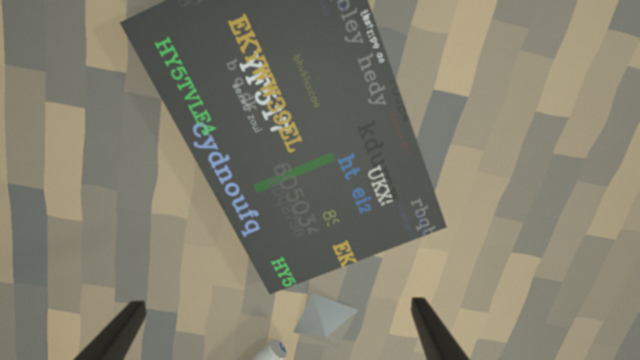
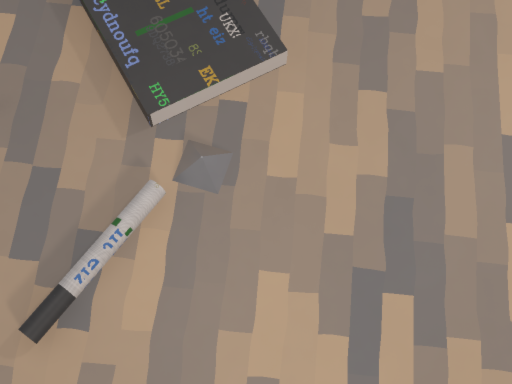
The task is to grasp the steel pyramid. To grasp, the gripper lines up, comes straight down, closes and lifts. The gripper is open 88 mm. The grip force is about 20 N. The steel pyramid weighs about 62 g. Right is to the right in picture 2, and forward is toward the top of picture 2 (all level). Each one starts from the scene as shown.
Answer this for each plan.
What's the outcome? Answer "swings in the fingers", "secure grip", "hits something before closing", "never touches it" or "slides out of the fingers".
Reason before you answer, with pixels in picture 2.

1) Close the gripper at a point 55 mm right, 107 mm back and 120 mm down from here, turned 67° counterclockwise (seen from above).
Open fingertips: [210, 199] and [246, 100]
Their height above the table: 18 mm
Way in: clear.
Between the pads: nothing. They close 14 mm short of it.
Answer: never touches it

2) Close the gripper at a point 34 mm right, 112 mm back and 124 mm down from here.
Open fingertips: [143, 160] and [259, 150]
Their height above the table: 14 mm
Way in: clear.
The fingers overlap it by 2 mm from their tips.
They meet a corner or a slope.
That's too steep for friction to hold.
Answer: slides out of the fingers
